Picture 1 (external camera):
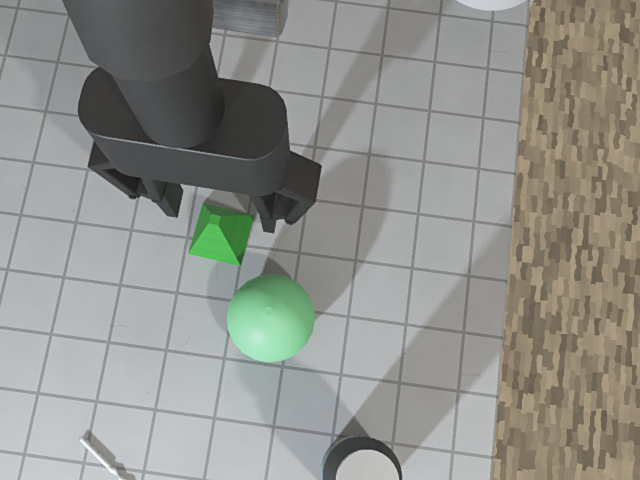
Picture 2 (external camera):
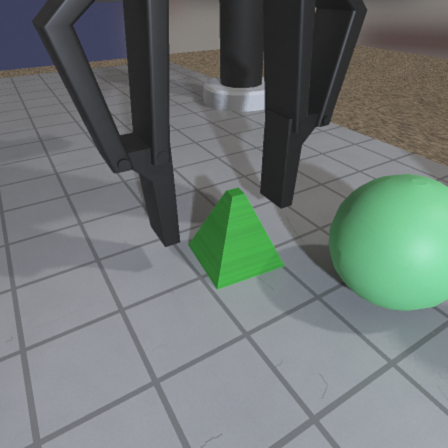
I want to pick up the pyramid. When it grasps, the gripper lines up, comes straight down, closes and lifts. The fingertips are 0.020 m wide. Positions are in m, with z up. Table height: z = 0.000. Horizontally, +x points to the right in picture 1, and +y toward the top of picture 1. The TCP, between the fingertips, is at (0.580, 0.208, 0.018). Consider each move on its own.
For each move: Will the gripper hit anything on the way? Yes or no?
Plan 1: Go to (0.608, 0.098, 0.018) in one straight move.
Yes
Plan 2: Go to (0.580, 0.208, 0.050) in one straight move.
No
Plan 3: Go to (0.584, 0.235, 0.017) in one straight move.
No
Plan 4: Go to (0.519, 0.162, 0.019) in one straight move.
Yes
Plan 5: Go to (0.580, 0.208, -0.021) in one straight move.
Yes
